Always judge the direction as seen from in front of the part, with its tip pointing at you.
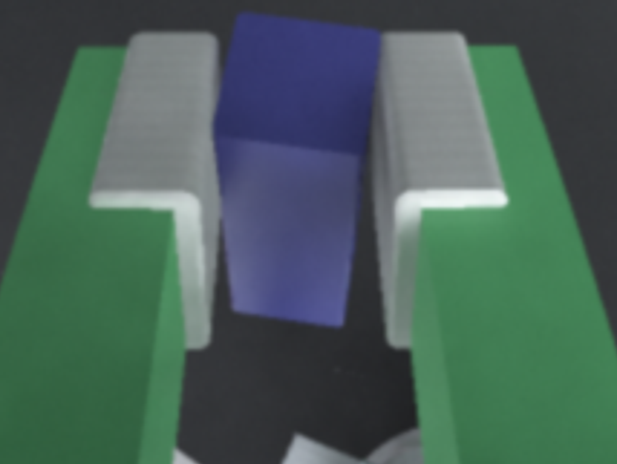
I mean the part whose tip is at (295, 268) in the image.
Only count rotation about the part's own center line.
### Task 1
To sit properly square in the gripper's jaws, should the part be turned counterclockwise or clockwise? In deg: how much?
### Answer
Clockwise, 9°

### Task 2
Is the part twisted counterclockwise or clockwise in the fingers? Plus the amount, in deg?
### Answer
Counterclockwise, 9°
